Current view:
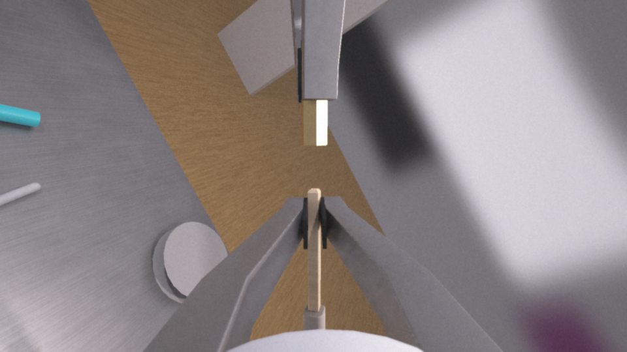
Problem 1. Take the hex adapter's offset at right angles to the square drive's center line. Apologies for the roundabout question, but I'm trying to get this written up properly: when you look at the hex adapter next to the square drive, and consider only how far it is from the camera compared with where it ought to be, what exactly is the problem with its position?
It's too far from the camera
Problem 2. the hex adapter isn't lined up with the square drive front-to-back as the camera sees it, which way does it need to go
forward, toward the camera
